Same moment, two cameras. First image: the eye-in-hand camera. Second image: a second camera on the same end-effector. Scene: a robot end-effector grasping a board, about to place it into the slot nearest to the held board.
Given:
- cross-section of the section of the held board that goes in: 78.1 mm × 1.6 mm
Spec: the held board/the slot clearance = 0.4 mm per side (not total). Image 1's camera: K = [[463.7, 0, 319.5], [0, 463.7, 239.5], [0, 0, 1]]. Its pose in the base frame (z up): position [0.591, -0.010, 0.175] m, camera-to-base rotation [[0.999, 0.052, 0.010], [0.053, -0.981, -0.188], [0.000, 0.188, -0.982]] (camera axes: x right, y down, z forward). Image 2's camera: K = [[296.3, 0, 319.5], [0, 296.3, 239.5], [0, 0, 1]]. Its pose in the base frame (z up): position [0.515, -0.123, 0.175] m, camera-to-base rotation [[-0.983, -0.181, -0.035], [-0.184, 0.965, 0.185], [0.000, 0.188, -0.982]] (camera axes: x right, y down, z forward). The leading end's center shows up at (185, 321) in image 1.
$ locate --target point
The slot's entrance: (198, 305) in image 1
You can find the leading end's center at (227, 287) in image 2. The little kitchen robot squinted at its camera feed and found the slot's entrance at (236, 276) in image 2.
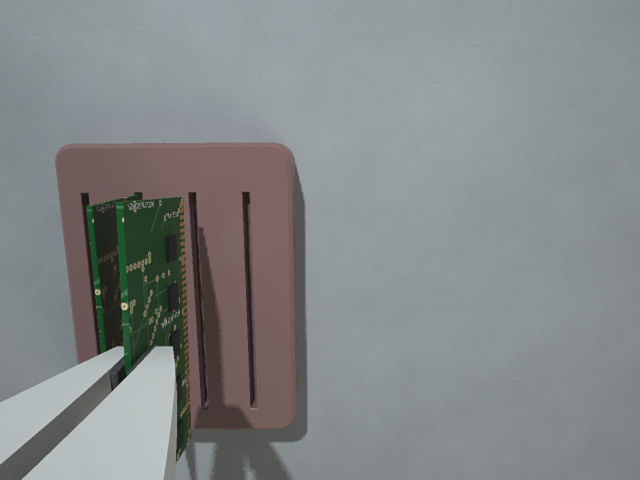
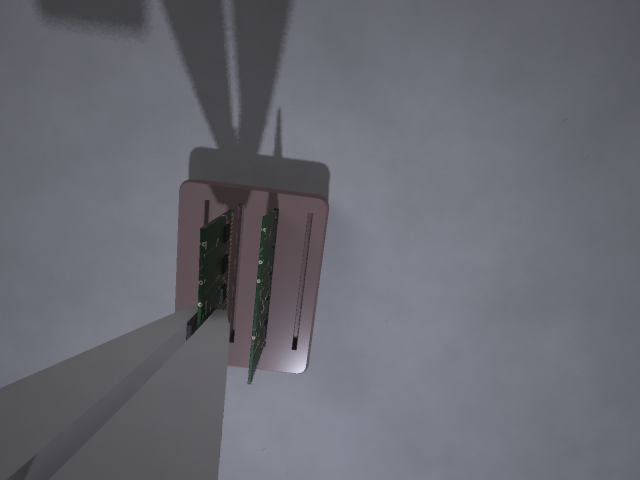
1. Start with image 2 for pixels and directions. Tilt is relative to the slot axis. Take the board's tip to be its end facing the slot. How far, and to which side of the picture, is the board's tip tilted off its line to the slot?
2° to the left
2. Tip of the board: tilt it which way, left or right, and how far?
2° to the right
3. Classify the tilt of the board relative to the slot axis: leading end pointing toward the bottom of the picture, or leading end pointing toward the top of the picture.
up
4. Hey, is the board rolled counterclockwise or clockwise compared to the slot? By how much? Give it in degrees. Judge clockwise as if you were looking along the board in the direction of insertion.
0°
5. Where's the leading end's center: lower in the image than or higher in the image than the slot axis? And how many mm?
0 mm
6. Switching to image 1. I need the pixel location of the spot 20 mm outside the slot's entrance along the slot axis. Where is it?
(181, 327)
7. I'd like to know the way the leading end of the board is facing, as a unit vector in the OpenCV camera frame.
[0.05, -0.12, 0.99]
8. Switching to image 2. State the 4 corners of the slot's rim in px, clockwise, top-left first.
(239, 205), (244, 206), (233, 341), (229, 340)
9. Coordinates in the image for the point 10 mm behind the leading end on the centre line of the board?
(221, 296)
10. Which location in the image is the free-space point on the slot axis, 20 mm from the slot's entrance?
(224, 289)
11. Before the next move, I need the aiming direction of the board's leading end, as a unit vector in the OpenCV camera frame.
[-0.04, -0.26, 0.97]
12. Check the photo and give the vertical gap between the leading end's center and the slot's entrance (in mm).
16
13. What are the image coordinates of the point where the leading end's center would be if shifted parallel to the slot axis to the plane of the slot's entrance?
(236, 277)
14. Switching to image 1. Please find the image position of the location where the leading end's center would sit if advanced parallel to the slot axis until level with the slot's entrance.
(198, 304)
